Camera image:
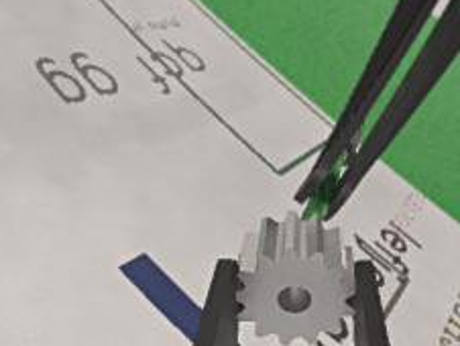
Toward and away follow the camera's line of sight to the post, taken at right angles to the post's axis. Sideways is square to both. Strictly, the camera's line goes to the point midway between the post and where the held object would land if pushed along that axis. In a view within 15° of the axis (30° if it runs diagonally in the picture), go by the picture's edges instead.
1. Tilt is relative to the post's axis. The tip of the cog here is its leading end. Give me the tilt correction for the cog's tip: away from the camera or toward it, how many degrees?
Away from the camera, 3.3°

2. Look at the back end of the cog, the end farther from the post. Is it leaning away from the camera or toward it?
Away

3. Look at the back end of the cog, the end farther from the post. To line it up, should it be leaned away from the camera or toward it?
Toward it

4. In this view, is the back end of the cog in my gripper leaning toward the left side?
No

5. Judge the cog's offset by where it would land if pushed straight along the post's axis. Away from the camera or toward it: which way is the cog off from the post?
toward
